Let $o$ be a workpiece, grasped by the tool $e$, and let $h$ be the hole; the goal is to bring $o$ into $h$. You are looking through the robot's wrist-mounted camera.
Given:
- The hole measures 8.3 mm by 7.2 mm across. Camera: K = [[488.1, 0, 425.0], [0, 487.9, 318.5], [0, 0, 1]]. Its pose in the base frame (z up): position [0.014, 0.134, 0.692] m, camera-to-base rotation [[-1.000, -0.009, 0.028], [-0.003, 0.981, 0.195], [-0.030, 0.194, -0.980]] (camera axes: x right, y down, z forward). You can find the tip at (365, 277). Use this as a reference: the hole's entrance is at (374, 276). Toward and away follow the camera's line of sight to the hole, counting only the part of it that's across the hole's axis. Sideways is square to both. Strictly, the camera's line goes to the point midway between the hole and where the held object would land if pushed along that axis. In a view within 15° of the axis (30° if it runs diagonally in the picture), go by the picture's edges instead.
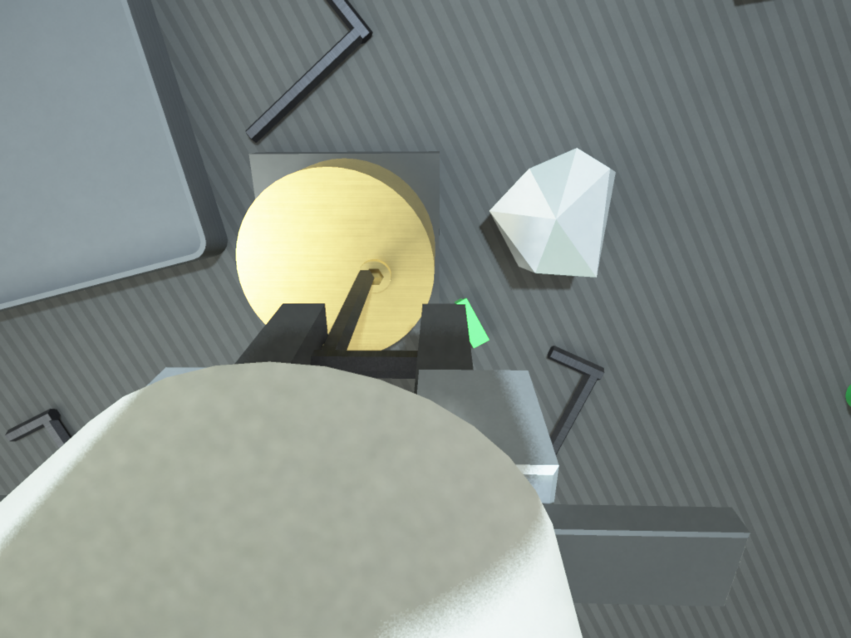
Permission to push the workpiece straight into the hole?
Not yet. Move the workpiece 3.3 mm to the right. Then guide it straight in.

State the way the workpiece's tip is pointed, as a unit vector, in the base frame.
[0.00, -0.22, -0.98]

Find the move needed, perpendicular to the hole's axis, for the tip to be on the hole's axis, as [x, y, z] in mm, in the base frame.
[-3.0, 1.4, -0.3]

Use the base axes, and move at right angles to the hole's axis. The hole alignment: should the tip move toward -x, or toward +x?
-x
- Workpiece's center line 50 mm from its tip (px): (343, 327)
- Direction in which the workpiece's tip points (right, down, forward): [0.03, -0.40, 0.91]
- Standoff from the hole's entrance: 4.9 mm
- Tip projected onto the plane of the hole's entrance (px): (367, 273)
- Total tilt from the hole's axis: 1°
